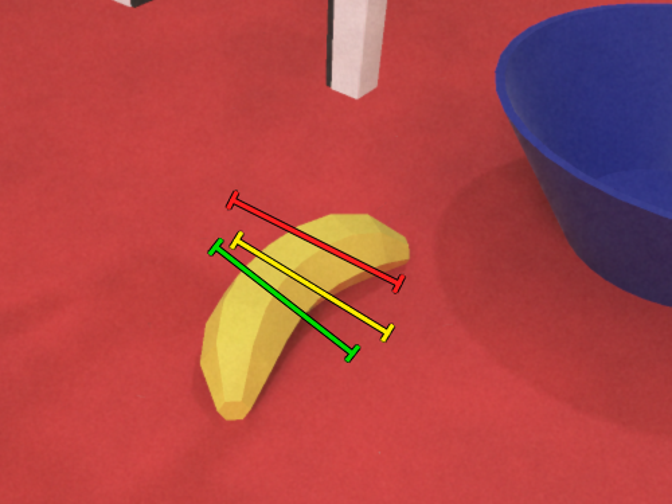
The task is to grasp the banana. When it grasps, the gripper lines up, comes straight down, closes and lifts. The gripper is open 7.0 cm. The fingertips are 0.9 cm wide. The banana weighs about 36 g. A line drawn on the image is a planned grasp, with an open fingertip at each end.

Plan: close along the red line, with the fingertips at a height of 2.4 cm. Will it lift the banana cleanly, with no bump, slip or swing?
No.
